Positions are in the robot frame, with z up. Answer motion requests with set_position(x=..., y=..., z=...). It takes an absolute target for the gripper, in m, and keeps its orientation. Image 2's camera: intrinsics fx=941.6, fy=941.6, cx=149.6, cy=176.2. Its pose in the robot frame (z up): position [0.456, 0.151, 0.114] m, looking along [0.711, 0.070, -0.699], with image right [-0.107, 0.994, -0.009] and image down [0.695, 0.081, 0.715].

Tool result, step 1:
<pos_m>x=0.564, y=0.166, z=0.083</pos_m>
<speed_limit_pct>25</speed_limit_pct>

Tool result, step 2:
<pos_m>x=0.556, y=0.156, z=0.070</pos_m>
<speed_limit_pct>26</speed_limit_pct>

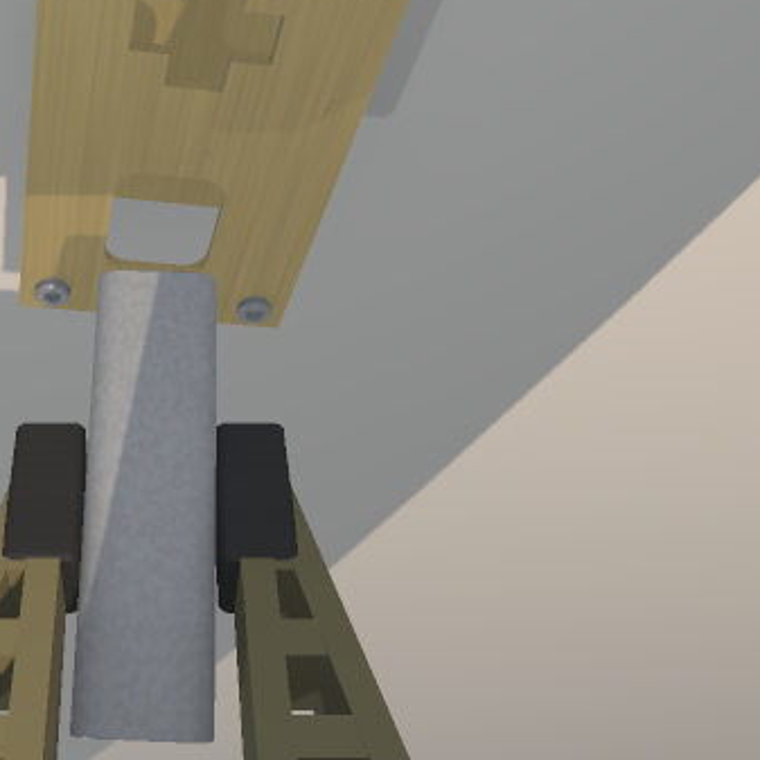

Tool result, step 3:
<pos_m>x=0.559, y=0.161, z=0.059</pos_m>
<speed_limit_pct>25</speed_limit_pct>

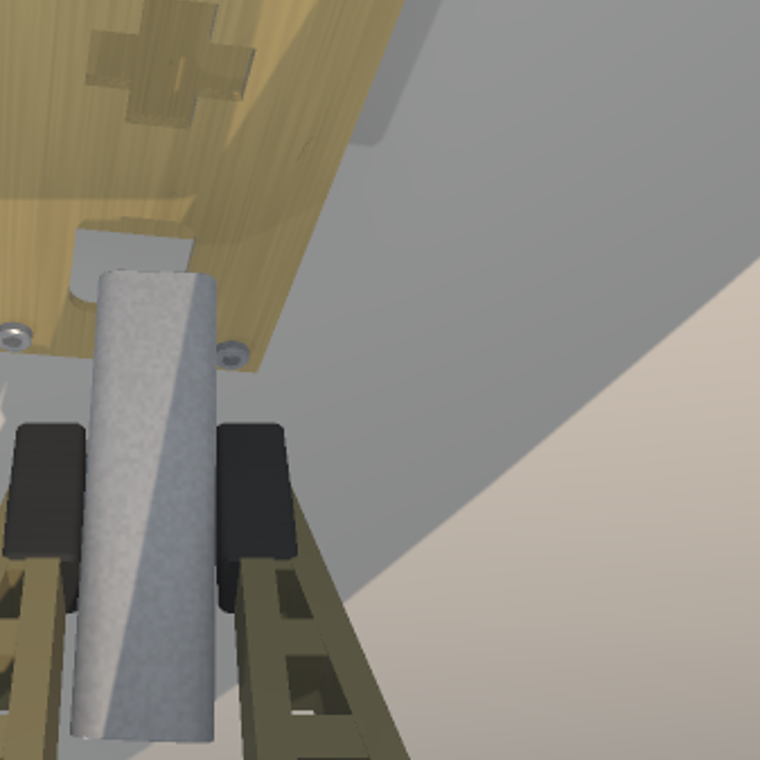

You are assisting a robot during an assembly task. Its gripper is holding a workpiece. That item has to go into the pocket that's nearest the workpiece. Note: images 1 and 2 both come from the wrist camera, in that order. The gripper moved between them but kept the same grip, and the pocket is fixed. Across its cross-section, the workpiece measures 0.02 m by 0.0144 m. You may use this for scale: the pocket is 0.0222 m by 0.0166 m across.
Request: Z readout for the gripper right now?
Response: 0.059
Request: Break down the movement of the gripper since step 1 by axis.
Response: x=-0.005, y=-0.005, z=-0.024
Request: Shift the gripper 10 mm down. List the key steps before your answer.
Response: Now at x=0.559, y=0.161, z=0.059
Move by x=0.000, y=0.000, z=-0.010
x: 0.559 + 0.000 = 0.559
y: 0.161 + 0.000 = 0.161
z: 0.059 - 0.010 = 0.049
Answer: set_position(x=0.559, y=0.161, z=0.049)
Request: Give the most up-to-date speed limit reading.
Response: 25%
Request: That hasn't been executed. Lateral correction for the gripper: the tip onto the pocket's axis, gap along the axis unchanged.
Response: set_position(x=0.567, y=0.158, z=0.059)
